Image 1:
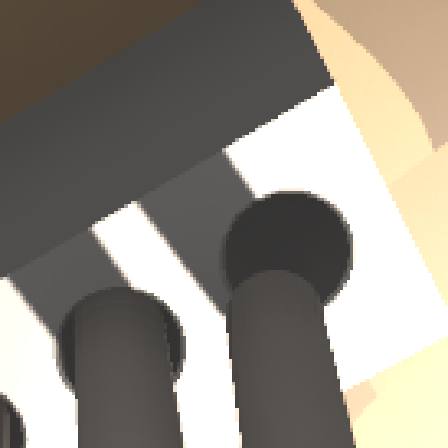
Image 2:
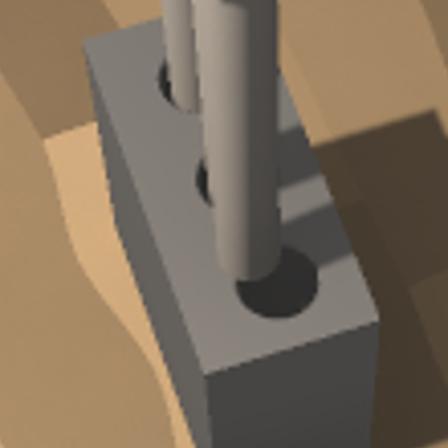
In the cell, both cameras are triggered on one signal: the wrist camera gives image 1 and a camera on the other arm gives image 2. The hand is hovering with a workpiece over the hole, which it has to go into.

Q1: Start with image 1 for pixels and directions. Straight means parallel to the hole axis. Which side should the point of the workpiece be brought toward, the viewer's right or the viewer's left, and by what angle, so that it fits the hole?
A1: The viewer's left, 2.3°

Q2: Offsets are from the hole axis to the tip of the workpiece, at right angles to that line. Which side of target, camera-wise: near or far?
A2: Far.
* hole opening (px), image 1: [287, 257]
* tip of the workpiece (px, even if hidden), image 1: [273, 314]
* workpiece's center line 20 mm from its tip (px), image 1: [287, 388]
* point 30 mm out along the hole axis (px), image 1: [323, 365]
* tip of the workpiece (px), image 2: [248, 256]
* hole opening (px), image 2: [277, 280]
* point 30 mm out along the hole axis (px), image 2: [275, 177]
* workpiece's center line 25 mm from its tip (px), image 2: [245, 164]
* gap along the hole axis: 0.0031 m
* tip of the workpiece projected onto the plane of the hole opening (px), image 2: [249, 266]
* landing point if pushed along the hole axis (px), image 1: [270, 303]

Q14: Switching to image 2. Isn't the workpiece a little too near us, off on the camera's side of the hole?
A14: No

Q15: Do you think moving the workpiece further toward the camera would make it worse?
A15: No
